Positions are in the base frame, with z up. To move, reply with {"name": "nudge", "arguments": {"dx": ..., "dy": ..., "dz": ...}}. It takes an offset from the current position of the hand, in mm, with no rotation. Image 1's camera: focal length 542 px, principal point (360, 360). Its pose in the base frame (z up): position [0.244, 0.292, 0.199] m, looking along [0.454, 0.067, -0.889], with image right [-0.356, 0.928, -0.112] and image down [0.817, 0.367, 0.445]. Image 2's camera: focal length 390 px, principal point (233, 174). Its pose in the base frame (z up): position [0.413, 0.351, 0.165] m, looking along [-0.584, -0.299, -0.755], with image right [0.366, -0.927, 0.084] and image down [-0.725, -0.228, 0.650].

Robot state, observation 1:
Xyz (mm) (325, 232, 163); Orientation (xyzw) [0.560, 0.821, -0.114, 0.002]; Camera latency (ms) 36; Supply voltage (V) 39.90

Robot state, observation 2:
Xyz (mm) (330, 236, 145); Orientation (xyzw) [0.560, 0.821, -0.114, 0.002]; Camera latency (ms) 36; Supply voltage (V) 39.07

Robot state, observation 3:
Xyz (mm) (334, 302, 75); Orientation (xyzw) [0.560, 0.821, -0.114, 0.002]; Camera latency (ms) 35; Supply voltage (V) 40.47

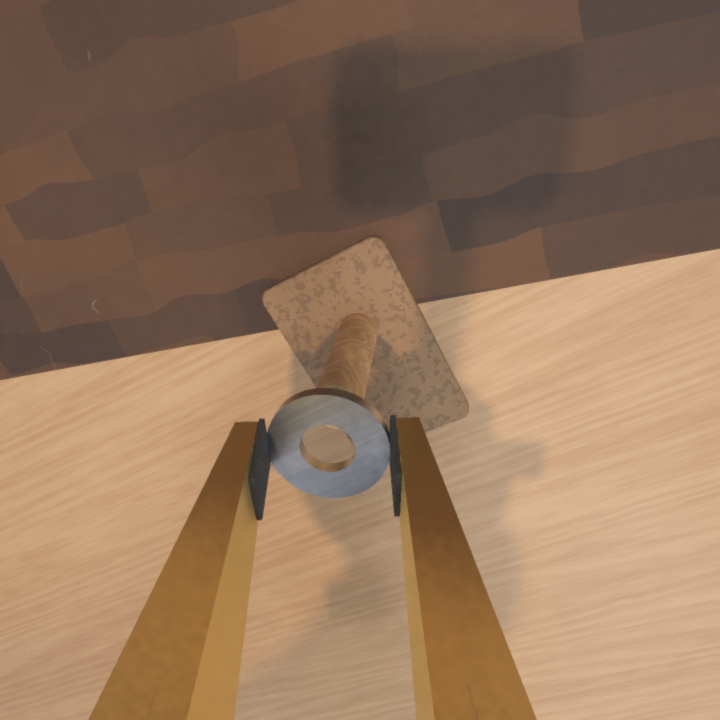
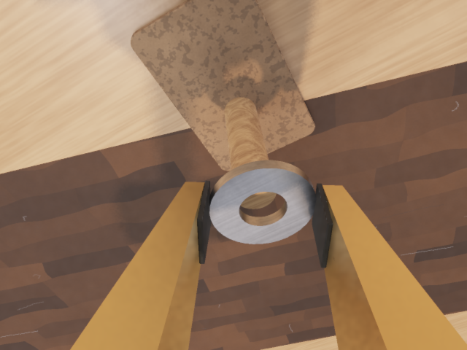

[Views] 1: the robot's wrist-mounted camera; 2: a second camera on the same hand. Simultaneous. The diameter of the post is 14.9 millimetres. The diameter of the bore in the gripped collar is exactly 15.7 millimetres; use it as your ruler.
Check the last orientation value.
[0.560, 0.821, -0.114, 0.002]

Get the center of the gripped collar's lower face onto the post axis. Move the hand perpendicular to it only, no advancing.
{"name": "nudge", "arguments": {"dx": -5, "dy": -1, "dz": 0}}

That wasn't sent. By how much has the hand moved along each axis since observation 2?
(4, 66, -70)
